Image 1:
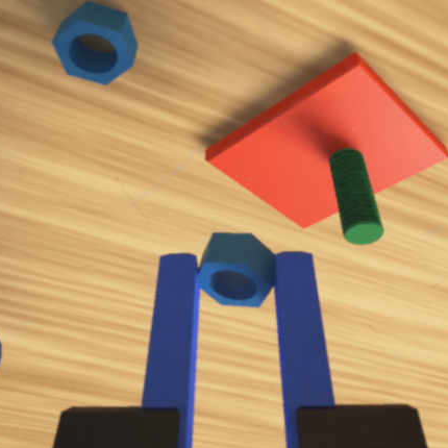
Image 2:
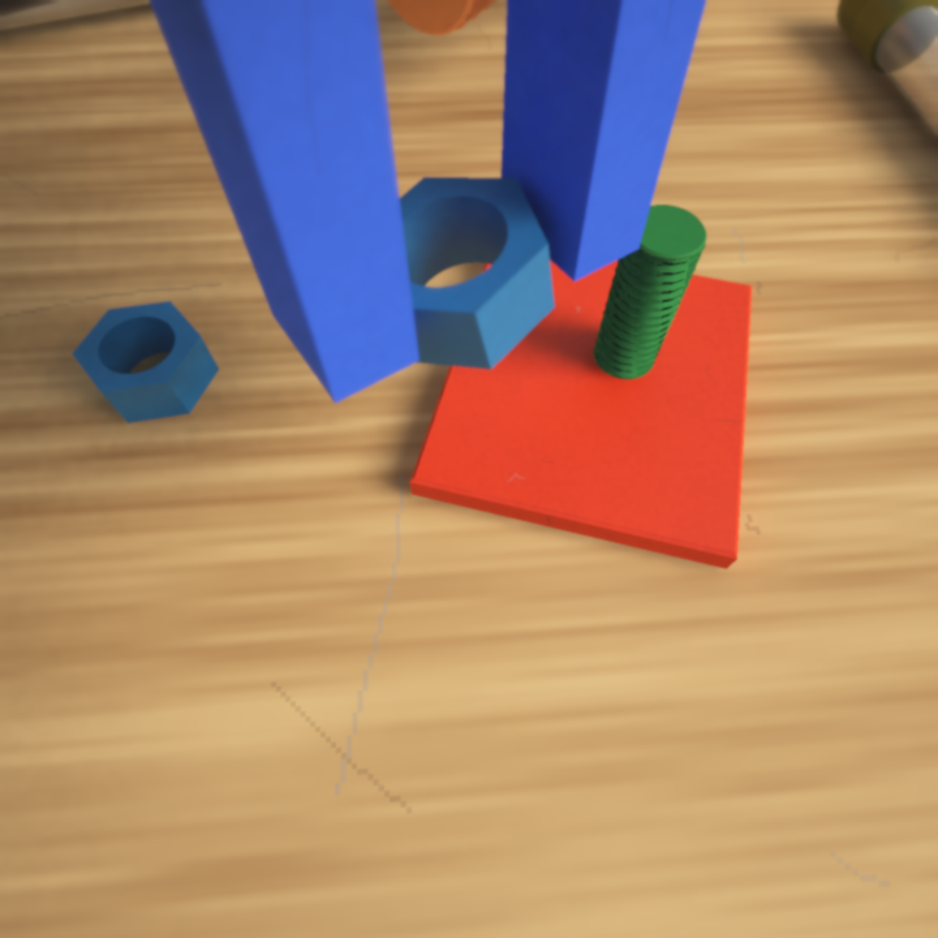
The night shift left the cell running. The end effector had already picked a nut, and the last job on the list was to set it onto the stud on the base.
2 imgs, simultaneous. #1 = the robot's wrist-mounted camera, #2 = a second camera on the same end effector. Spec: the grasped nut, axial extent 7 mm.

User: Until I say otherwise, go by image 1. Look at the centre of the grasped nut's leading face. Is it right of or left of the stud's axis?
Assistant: left
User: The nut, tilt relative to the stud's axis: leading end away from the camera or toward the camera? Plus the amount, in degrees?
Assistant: away, 6°
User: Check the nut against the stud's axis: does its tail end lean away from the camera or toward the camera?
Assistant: toward
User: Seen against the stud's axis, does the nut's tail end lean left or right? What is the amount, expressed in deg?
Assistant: left, 10°
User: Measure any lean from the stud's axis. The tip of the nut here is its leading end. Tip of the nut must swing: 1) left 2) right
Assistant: 1
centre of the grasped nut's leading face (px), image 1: (239, 253)
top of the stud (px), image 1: (363, 234)
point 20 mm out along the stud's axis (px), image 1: (389, 341)
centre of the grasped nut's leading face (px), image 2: (466, 303)
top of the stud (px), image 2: (668, 229)
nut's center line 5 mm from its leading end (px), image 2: (453, 258)
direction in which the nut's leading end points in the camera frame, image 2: [0.18, 0.43, 0.88]
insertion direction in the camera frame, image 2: [-0.02, 0.47, 0.88]
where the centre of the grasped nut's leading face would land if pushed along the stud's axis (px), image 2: (466, 334)
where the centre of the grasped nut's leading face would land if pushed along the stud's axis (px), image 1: (239, 236)
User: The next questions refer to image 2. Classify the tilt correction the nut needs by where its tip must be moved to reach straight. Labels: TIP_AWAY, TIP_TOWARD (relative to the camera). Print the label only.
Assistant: TIP_TOWARD
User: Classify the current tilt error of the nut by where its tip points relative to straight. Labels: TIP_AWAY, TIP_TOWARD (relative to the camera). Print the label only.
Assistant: TIP_AWAY
